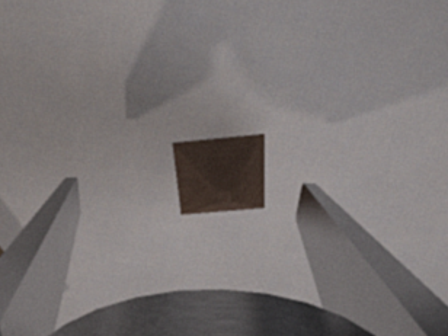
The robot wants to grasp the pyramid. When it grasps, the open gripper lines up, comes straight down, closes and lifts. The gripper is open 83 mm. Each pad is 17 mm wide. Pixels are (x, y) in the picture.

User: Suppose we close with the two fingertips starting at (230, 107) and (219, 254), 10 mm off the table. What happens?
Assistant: It slips out of the fingers as they lift.
